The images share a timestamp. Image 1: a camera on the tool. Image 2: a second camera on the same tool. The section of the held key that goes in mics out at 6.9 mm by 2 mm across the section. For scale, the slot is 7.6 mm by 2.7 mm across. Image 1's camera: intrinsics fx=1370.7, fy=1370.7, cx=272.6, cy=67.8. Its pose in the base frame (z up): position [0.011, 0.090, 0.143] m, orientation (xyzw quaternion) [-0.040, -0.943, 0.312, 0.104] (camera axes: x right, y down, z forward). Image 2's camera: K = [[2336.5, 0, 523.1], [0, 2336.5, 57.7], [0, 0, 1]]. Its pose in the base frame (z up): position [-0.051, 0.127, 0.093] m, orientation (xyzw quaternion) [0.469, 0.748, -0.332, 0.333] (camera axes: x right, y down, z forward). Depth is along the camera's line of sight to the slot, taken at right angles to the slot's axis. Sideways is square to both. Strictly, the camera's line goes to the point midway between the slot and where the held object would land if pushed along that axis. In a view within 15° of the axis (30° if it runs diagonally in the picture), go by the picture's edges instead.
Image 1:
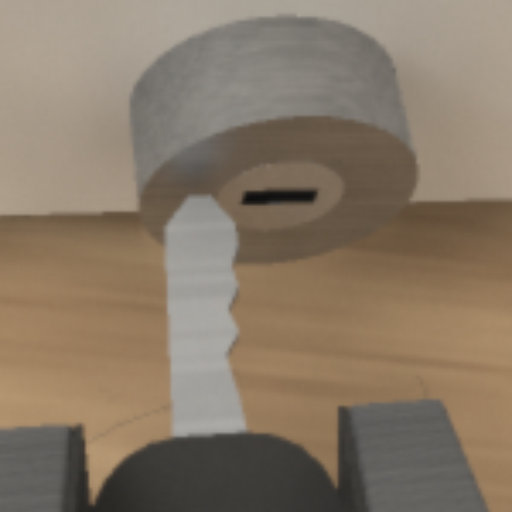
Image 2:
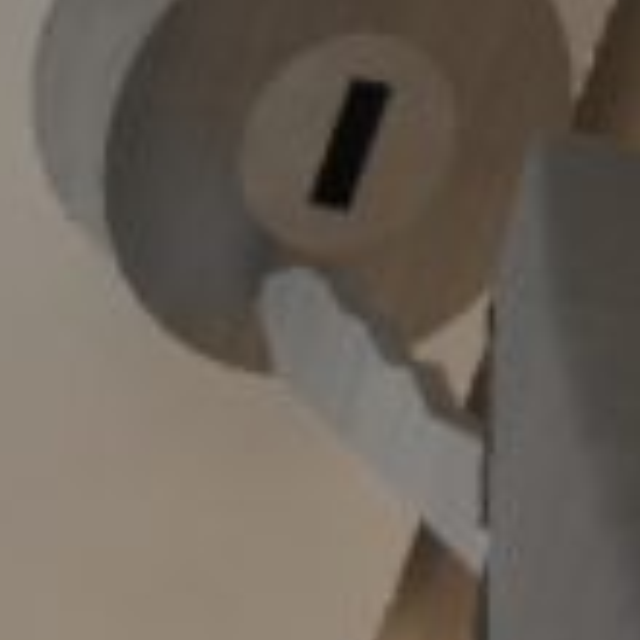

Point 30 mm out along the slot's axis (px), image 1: [329, 492]
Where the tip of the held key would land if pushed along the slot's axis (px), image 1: [198, 188]
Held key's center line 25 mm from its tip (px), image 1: [213, 462]
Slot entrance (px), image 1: [279, 196]
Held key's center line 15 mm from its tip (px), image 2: [428, 433]
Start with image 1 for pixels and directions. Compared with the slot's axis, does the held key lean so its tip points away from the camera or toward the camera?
Toward
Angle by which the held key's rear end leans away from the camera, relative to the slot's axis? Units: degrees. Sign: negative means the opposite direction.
7
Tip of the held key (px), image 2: [277, 291]
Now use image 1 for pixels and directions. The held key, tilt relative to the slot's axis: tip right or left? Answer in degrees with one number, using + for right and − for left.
4
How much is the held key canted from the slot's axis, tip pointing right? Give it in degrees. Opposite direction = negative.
4
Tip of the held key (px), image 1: [199, 200]
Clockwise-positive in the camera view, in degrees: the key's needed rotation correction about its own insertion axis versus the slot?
9°
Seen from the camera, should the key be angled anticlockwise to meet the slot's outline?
No
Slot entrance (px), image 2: [349, 144]
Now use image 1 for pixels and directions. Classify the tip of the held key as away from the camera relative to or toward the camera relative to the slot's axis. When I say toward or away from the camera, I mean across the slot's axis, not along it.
Toward
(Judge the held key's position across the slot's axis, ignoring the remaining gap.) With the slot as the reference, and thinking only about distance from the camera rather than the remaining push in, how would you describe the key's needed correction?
Further from the camera
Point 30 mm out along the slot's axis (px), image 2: [636, 396]
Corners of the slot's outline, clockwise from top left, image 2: [351, 75], [393, 84], [348, 211], [305, 204]
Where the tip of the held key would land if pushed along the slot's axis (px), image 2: [268, 281]
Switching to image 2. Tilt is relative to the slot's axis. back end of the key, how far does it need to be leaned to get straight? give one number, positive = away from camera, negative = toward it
-8°
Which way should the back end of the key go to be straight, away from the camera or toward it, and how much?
Toward the camera, 8 degrees.
